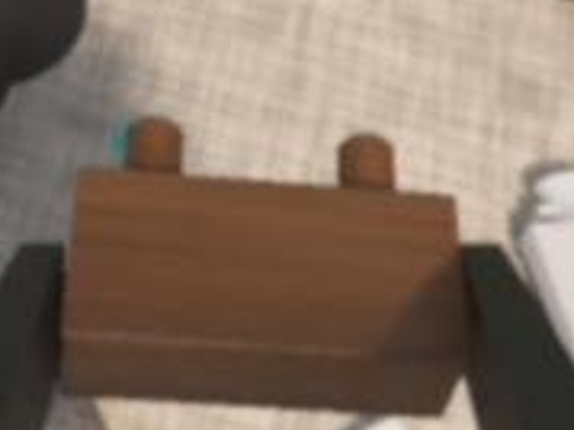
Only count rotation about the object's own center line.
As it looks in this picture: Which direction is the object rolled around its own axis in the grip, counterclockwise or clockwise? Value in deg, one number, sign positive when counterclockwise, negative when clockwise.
-8
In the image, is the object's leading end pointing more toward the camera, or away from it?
away
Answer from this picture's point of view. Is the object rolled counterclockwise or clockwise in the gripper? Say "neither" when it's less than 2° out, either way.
clockwise
